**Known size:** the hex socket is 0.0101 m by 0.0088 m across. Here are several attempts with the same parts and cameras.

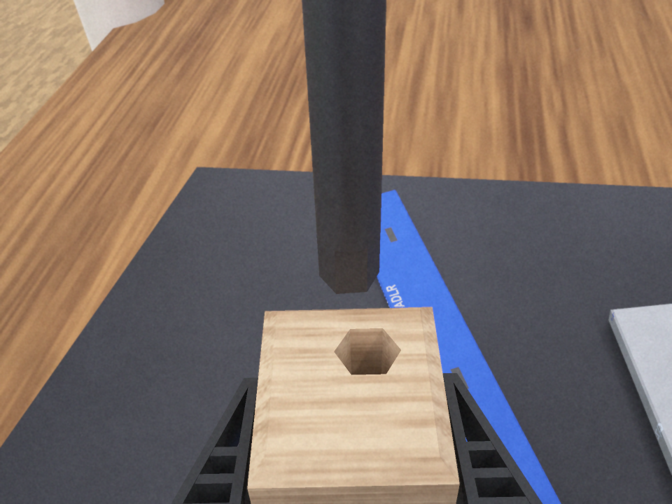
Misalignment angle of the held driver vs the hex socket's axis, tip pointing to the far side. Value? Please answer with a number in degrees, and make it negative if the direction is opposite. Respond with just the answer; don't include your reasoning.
0
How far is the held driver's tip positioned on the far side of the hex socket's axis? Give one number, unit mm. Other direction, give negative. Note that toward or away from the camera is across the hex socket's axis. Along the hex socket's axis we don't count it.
+13.9
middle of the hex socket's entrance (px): x=367, y=350
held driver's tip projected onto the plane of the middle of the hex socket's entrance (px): x=349, y=284
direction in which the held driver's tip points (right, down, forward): [0.03, 0.73, 0.68]

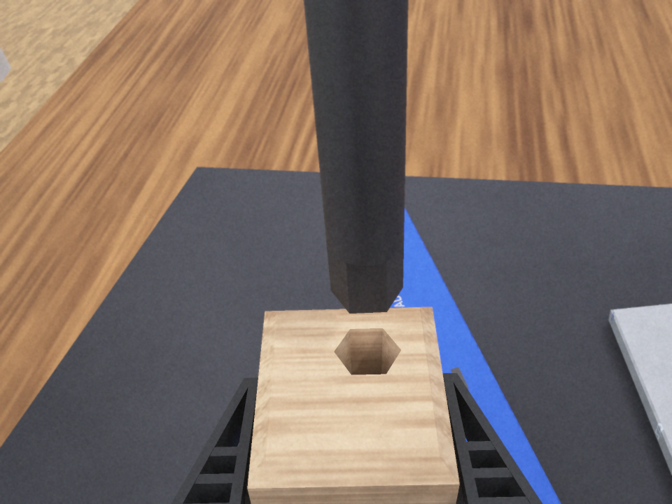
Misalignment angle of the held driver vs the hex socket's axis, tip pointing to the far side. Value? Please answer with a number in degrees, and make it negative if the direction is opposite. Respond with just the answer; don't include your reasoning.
+1
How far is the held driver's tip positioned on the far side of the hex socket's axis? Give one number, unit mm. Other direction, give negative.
-0.1
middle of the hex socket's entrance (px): x=367, y=350
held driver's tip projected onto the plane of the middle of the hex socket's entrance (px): x=367, y=351
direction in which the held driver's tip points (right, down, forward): [0.06, 0.72, 0.69]

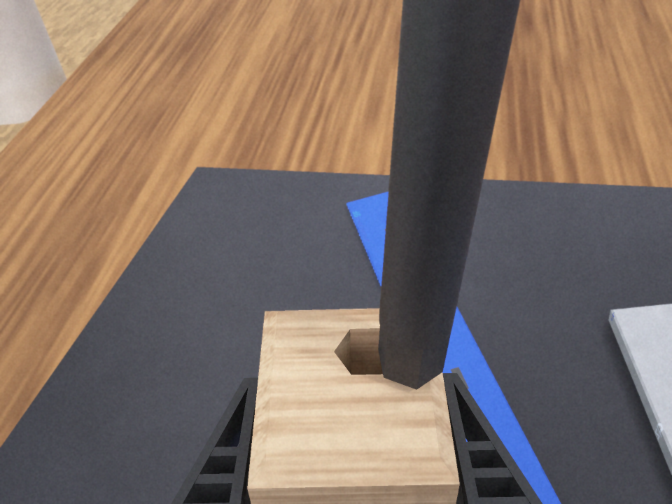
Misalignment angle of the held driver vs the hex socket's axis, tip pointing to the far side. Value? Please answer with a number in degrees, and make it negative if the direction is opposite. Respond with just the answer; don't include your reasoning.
+3
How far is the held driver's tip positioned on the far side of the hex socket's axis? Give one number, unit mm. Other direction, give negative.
-2.8
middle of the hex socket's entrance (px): x=367, y=350
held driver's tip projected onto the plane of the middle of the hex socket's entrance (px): x=409, y=368
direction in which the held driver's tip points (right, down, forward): [0.00, 0.69, 0.72]

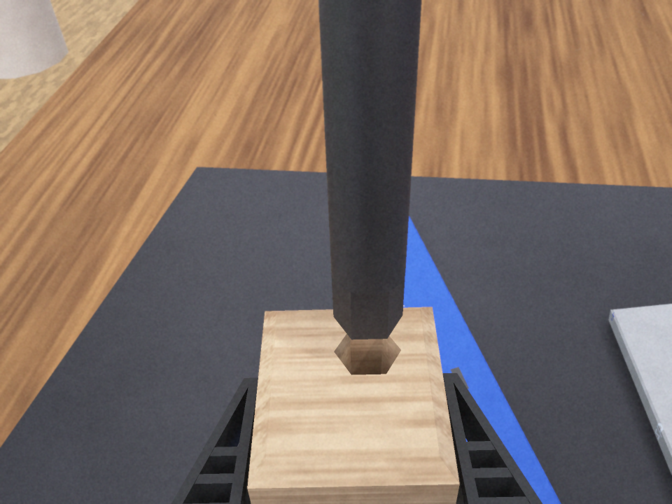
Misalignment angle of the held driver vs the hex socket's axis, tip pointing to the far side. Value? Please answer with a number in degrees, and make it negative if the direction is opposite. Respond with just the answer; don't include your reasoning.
0
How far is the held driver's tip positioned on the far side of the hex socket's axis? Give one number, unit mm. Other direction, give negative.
0.0
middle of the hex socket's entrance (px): x=367, y=350
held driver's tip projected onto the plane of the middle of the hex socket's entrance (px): x=368, y=350
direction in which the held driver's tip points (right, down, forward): [0.03, 0.73, 0.68]

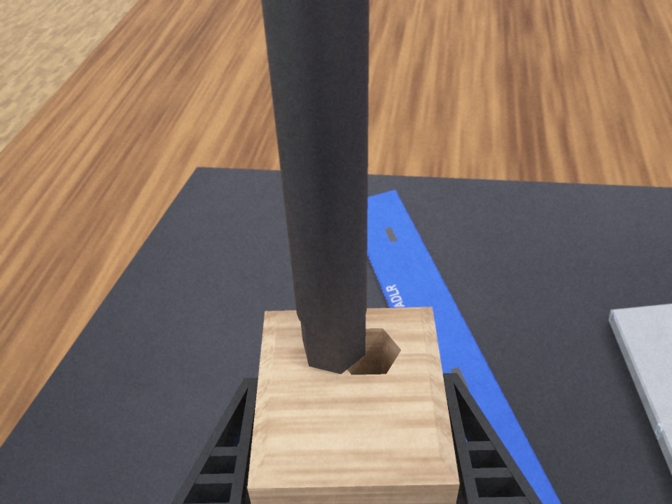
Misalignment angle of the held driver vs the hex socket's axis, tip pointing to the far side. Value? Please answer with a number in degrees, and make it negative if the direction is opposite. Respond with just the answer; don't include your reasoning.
+3
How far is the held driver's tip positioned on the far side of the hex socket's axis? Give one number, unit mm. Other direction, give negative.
+0.1
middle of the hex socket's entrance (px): x=367, y=350
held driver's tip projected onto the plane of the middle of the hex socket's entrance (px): x=333, y=351
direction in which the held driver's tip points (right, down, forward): [0.03, 0.70, 0.72]

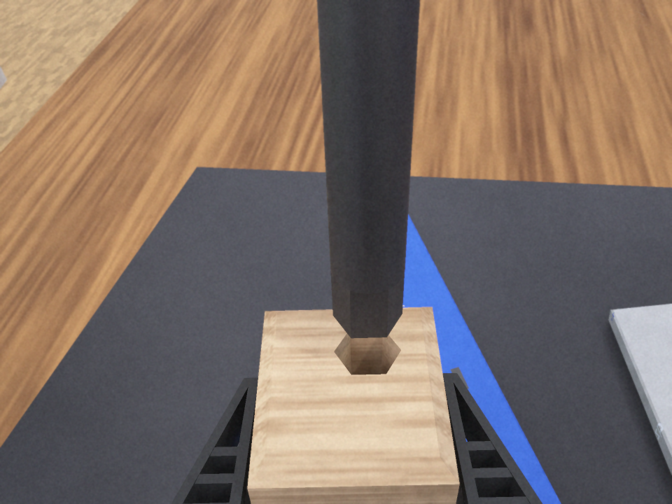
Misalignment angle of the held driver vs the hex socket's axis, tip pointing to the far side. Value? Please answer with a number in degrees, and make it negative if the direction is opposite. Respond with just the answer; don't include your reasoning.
0
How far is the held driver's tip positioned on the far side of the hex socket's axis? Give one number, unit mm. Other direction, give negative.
0.0
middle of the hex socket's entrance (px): x=367, y=350
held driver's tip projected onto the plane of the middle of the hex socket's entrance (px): x=367, y=350
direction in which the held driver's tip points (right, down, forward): [0.03, 0.74, 0.68]

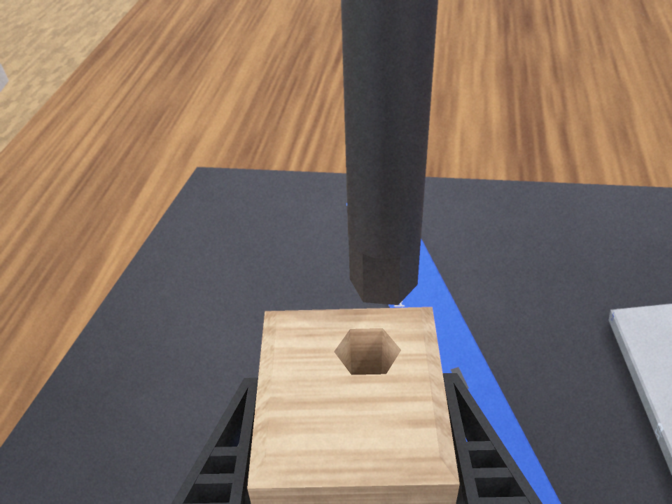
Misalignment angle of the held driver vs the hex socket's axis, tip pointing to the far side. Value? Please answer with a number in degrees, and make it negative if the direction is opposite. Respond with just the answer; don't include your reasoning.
+1
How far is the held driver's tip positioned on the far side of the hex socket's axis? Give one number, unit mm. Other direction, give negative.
+4.7
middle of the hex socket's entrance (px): x=367, y=350
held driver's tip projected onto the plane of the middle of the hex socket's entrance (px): x=382, y=327
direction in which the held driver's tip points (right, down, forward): [0.04, 0.73, 0.69]
